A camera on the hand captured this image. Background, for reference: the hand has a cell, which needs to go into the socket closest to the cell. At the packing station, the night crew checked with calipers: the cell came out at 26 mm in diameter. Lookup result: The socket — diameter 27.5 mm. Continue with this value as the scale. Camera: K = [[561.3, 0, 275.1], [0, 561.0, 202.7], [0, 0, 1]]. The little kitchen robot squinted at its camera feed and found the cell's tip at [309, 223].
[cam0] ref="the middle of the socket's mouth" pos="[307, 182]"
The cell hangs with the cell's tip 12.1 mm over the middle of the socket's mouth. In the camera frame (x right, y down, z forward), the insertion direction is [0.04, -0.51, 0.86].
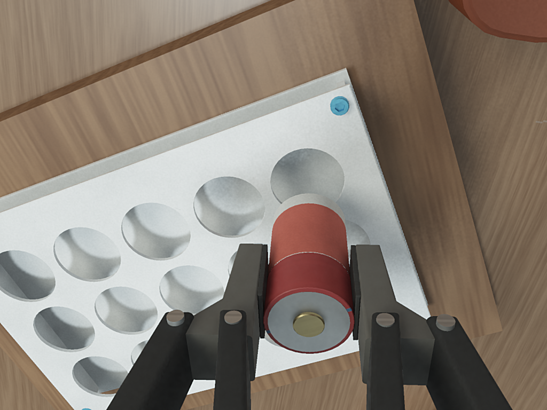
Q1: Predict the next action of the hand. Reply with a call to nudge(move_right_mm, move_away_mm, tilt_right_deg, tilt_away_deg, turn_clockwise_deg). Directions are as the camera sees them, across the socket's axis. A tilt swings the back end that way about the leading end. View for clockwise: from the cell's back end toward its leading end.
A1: nudge(-0.2, -10.4, 1, -2, 0)
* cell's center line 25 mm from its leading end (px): [308, 267]
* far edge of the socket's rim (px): [308, 213]
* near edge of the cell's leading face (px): [308, 192]
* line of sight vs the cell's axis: 34°
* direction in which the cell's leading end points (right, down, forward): [0.05, -0.54, 0.84]
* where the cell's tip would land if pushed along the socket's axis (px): [308, 206]
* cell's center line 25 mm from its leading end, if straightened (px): [309, 265]
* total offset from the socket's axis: 1.04 cm
